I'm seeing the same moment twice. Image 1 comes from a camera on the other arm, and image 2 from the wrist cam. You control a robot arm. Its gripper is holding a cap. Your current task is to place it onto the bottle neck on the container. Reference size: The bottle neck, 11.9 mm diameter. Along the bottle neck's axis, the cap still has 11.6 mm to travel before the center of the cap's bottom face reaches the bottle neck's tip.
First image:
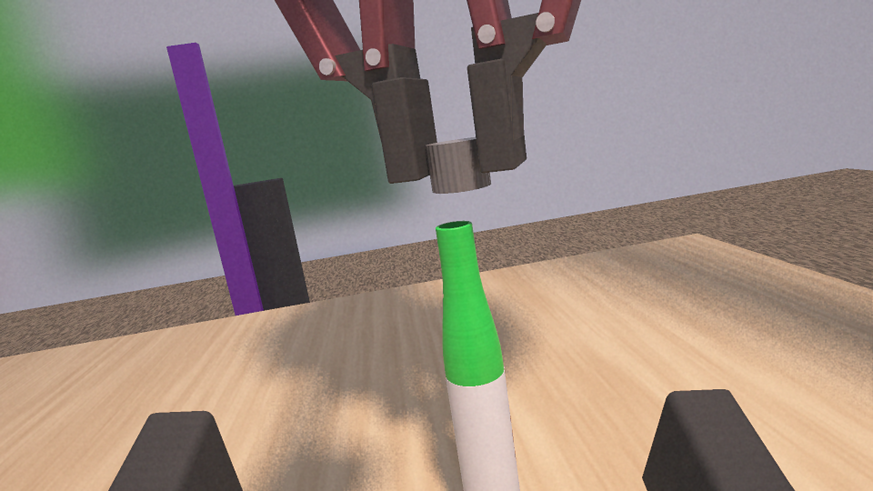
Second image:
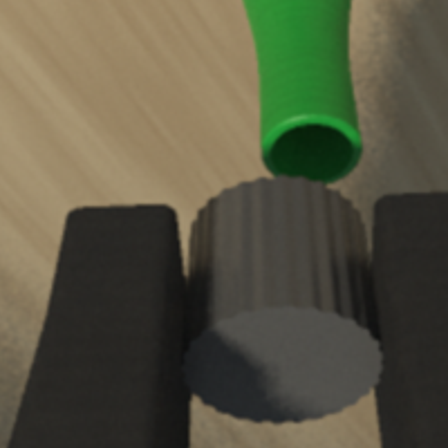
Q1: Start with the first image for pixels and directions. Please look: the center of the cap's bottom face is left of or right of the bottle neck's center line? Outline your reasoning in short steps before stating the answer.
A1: Leading end at (461, 187), bottle neck at (453, 224)
Gap along the axis ≈ 11.6 mm
Pushed straight on, it lands at (466, 223)
Its miss has a component of 13.1 px right
Scale that way ≈ 3.13 px/mm
Offset = 13.1 / 3.13 = 4.2 mm
=> right

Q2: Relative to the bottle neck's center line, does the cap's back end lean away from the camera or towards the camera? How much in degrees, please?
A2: 0°

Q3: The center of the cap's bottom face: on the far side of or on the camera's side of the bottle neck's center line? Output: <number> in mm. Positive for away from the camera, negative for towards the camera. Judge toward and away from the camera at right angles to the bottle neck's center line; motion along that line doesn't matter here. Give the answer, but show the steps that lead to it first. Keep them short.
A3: The first image: leading end at (461, 187), bottle neck at (453, 224)
The second image: leading end at (277, 237), bottle neck at (311, 153)
Let g be the gap along the axis, d the offset away from the first image's camera, and s the offset to the right in the first image
s ≈ 4.2 mm
In the first image it looks 11.1 mm out along the axis: 0.98 g + 0.2 d = 11.1
In the second image it looks 8.2 mm out along the axis: 0.73 g + 0.67 d + 0.16 s = 8.2
Solving: g = 11.6 mm, d = -1.4 mm
=> -1.4
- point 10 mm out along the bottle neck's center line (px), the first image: (449, 194)
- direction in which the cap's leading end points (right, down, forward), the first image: [0.15, 0.96, 0.23]
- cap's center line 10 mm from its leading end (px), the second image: (280, 323)
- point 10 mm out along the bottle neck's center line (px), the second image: (318, 223)
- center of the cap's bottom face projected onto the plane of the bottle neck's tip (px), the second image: (274, 154)

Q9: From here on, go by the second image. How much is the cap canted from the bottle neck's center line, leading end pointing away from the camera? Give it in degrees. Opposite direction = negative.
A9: 0
